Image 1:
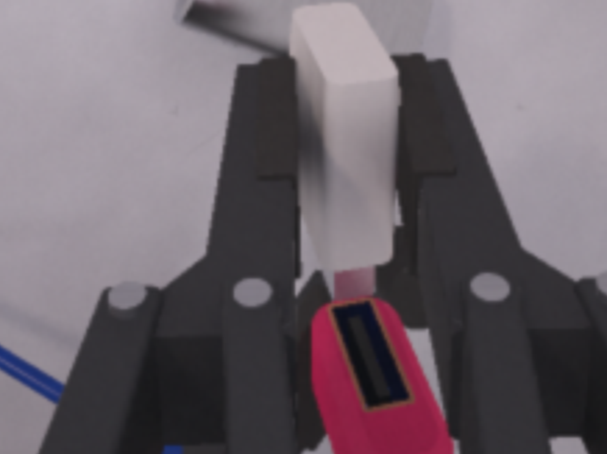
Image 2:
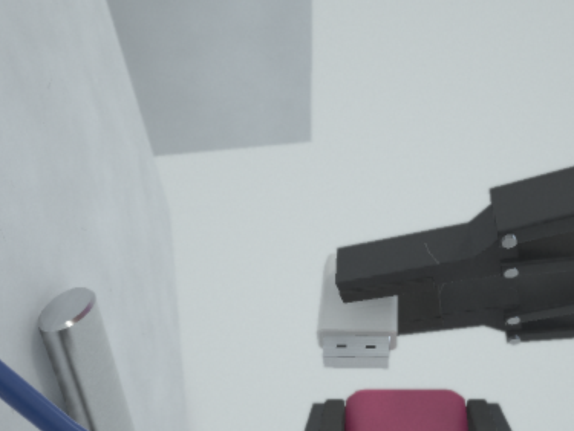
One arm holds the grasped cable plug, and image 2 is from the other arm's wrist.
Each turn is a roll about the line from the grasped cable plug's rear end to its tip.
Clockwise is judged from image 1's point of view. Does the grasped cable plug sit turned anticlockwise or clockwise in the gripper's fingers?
anticlockwise
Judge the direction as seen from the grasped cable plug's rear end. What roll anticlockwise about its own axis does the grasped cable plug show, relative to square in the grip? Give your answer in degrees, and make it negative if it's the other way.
13.1
